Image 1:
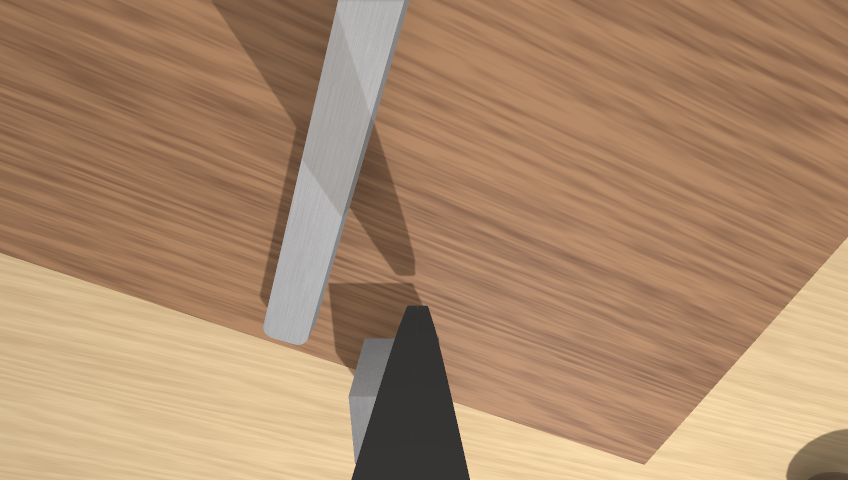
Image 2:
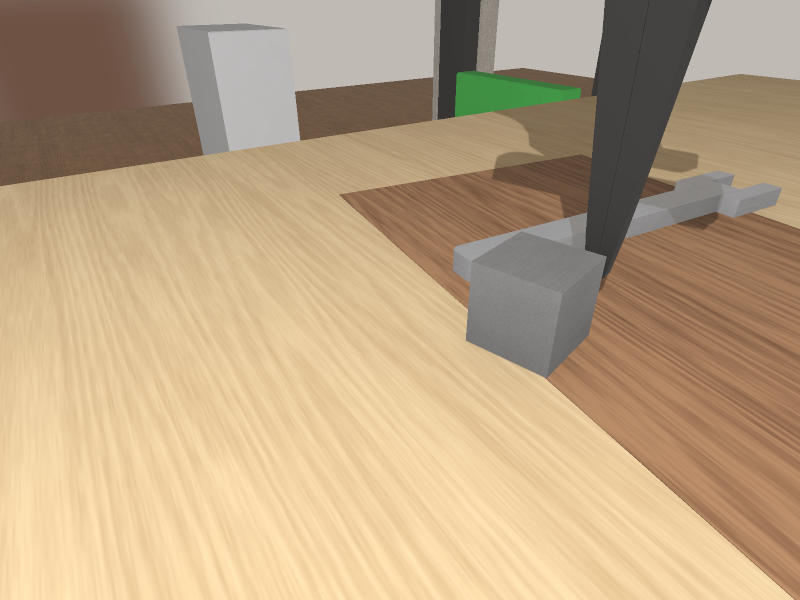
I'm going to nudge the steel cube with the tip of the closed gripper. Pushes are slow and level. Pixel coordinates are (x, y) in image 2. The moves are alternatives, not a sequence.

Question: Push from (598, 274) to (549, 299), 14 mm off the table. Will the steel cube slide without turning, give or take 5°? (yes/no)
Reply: yes

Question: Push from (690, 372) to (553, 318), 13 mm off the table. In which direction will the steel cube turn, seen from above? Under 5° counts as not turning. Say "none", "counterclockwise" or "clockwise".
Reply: none

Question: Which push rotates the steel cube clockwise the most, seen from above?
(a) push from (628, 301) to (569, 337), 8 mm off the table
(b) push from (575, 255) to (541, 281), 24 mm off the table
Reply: (a)

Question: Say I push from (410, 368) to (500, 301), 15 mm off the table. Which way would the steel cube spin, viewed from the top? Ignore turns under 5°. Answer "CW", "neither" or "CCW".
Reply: CW

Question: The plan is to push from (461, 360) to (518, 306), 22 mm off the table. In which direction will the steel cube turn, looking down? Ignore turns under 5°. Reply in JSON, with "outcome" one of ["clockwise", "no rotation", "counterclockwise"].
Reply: {"outcome": "no rotation"}

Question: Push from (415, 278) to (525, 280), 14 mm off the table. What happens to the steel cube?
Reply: It slides, and turns clockwise by about 25° (seen from above).

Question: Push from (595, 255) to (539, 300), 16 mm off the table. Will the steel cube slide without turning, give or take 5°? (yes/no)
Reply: yes

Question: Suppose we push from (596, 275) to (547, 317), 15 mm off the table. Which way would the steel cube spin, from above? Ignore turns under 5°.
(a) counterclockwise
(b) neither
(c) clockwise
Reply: c

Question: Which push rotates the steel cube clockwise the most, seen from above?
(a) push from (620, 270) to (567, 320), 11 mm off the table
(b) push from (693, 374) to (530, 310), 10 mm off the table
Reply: (a)

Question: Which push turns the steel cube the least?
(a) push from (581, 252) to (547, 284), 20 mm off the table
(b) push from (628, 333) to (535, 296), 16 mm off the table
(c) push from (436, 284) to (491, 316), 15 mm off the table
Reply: (a)
